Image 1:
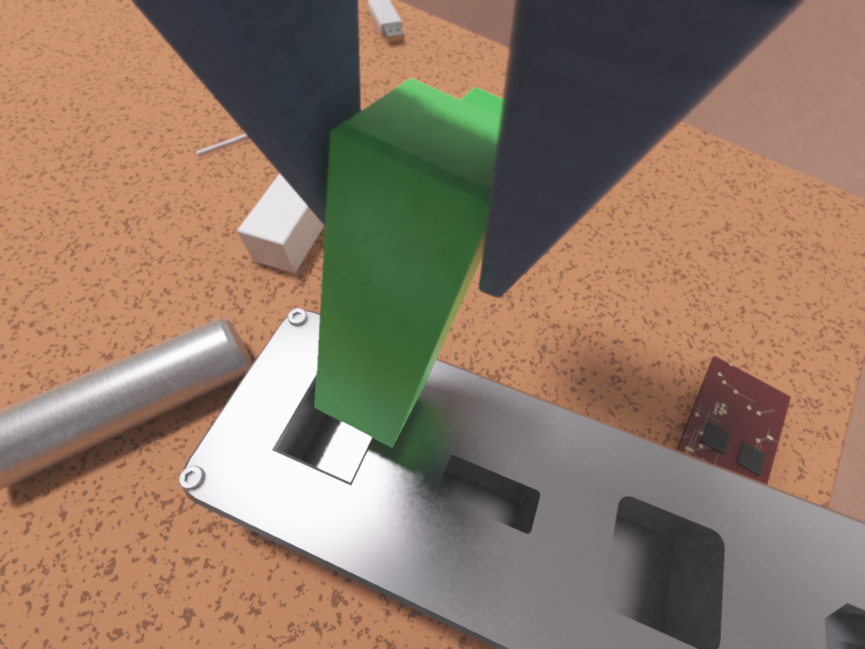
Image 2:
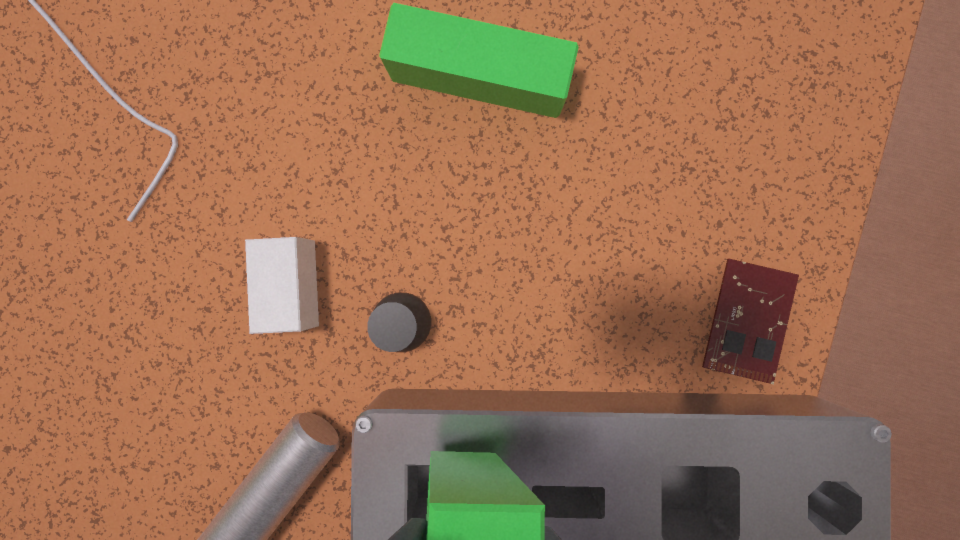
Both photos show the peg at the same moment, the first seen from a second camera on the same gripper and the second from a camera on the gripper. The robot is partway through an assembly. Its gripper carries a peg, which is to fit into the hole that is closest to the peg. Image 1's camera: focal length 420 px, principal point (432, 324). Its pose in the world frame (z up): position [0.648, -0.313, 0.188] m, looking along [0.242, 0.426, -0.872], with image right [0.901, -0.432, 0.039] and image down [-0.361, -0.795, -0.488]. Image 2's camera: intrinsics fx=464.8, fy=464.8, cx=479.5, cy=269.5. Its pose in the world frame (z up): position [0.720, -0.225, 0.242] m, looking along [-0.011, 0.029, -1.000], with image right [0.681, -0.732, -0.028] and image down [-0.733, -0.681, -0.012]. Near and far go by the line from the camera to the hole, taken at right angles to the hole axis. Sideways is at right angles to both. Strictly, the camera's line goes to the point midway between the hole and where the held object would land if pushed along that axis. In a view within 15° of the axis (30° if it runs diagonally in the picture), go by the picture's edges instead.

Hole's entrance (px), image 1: (332, 426)
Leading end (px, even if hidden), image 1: (373, 395)
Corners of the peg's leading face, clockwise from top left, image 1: (358, 353), (420, 384), (389, 444), (320, 408)
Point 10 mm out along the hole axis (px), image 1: (326, 416)
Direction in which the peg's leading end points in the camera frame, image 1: [-0.24, 0.61, 0.75]
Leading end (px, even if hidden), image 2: (461, 486)
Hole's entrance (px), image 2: (438, 499)
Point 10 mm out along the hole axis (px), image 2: (434, 512)
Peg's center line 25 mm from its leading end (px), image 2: (466, 502)
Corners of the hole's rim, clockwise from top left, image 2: (407, 467), (469, 468), (469, 531), (406, 530)
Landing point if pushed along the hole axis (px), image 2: (463, 473)
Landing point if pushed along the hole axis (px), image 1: (376, 408)
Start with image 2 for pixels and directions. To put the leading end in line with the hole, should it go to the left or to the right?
Left
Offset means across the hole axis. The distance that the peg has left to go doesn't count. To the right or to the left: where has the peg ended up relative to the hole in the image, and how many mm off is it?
To the right, 7.8 mm
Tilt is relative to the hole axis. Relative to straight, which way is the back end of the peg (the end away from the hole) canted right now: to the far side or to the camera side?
Camera side
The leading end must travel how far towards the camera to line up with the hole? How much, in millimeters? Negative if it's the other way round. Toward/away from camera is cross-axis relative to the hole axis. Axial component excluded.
-12.2
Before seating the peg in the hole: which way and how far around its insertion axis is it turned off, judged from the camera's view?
clockwise 2°
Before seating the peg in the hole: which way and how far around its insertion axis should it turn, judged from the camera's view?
counterclockwise 2°
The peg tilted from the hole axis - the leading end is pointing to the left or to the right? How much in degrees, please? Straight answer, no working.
5 degrees left
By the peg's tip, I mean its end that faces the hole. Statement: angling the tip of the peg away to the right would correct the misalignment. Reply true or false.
true
